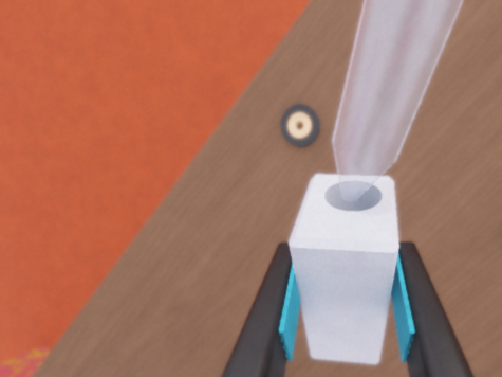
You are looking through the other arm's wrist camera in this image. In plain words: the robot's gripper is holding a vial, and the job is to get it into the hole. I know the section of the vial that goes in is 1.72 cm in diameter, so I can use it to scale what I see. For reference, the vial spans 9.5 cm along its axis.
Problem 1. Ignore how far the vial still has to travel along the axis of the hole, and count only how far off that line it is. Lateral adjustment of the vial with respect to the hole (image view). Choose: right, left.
Right
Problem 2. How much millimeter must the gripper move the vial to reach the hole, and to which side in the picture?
1.2 mm to the right
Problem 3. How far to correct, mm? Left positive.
-1.2 mm
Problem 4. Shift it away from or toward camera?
Away
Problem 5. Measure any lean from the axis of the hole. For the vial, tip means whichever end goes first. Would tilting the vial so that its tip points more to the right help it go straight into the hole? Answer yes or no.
yes
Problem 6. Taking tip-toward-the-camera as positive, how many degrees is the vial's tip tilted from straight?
-2.5 degrees
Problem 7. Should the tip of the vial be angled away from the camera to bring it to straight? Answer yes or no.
no
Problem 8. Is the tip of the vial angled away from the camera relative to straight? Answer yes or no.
yes
